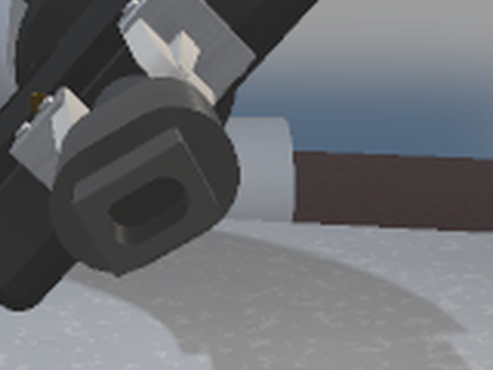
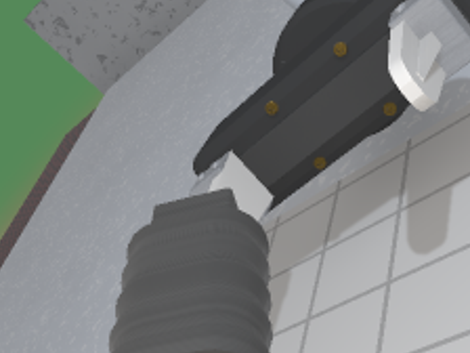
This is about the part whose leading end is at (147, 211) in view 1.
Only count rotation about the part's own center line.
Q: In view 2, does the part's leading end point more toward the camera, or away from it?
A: away

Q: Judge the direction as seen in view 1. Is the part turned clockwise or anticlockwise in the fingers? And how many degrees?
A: 17 degrees clockwise
